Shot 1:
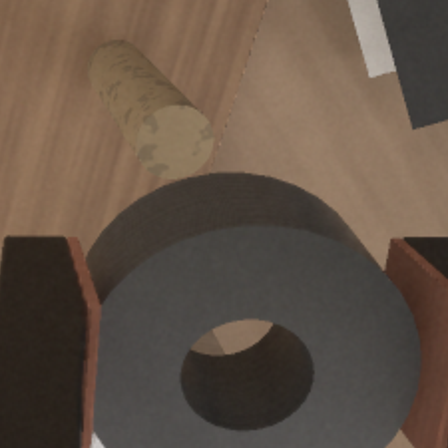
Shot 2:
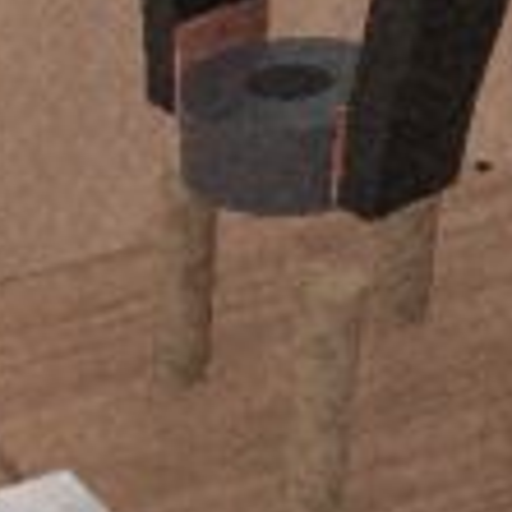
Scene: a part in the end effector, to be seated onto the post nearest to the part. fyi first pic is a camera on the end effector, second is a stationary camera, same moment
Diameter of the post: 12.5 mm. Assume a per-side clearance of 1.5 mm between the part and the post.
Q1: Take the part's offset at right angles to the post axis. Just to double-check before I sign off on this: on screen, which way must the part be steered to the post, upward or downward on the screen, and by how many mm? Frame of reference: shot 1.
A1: Upward, 14 mm
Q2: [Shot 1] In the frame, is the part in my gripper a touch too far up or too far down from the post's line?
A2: down
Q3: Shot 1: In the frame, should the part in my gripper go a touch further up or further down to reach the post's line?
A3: up
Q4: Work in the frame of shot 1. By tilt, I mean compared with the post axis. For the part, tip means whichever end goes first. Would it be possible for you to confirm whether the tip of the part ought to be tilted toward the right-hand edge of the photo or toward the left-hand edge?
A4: It ought to be tilted toward the left-hand edge.
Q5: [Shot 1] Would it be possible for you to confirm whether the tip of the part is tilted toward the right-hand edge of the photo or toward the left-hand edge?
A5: It is tilted toward the right-hand edge.
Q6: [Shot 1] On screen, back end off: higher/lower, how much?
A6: Lower, 2°
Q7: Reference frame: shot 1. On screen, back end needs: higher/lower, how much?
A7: Higher, 2°
